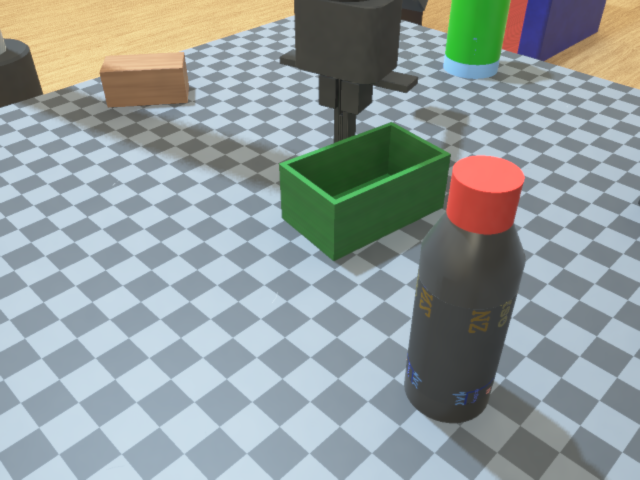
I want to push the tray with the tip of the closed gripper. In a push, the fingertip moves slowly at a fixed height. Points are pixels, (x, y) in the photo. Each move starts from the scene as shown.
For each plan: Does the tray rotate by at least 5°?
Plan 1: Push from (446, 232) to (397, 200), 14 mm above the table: Yes
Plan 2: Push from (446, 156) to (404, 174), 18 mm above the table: No
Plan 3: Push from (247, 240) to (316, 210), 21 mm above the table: No
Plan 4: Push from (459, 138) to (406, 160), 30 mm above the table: No
